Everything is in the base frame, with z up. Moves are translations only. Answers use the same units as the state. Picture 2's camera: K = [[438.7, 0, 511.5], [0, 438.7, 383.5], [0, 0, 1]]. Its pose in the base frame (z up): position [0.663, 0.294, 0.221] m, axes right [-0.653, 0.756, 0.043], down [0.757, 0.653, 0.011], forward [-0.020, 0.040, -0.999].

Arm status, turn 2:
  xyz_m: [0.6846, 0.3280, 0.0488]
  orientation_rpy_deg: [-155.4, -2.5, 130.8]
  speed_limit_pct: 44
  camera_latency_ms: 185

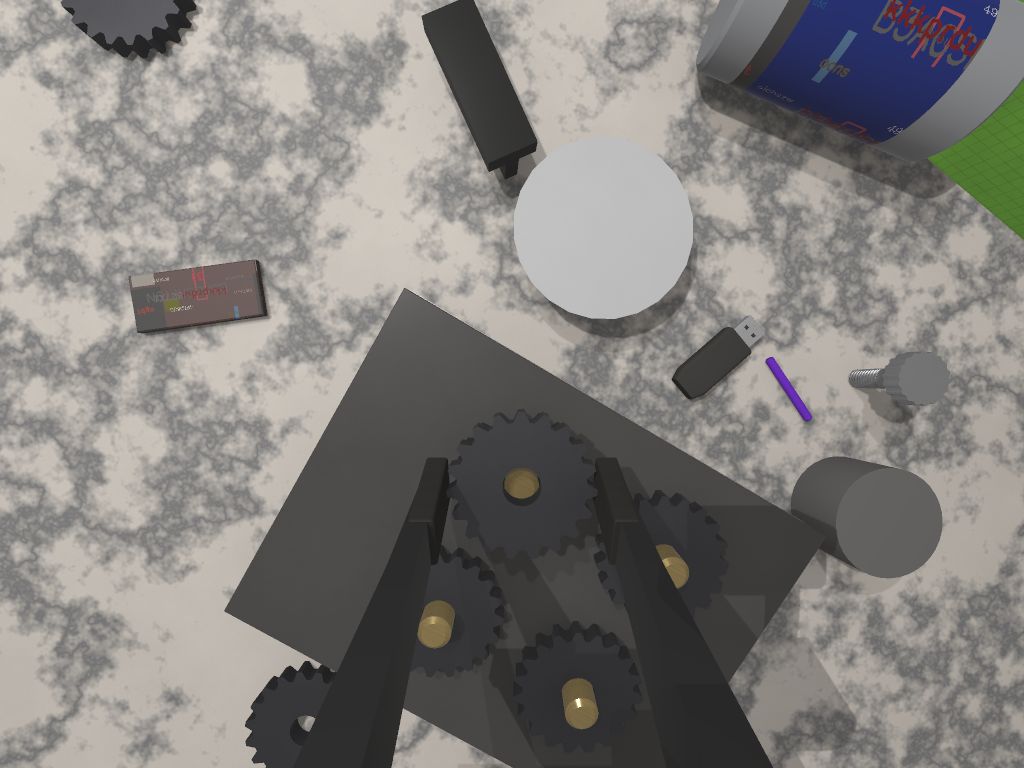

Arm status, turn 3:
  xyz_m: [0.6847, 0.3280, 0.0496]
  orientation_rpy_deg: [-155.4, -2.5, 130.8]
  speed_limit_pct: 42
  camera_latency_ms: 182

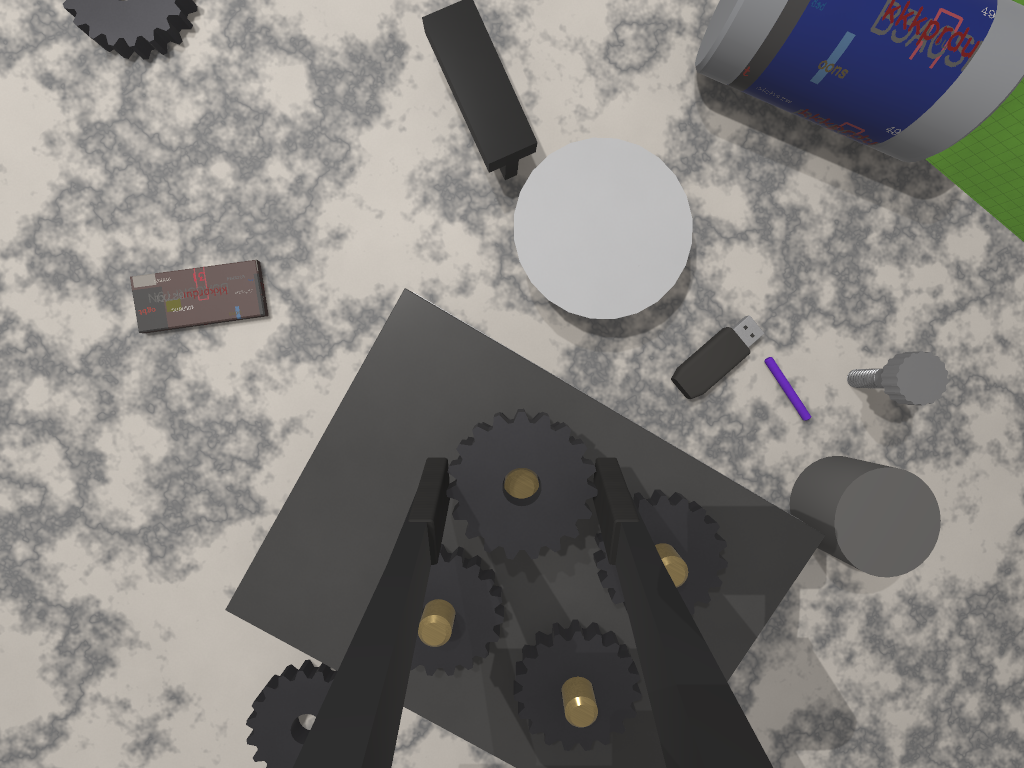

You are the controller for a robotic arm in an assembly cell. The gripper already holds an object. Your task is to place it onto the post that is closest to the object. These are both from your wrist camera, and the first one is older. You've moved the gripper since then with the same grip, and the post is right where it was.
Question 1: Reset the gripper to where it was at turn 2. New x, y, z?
[0.6846, 0.3280, 0.0488]
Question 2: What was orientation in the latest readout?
[-155.4, -2.5, 130.8]
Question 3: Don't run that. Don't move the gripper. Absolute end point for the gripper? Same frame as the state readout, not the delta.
[0.6847, 0.3280, 0.0496]
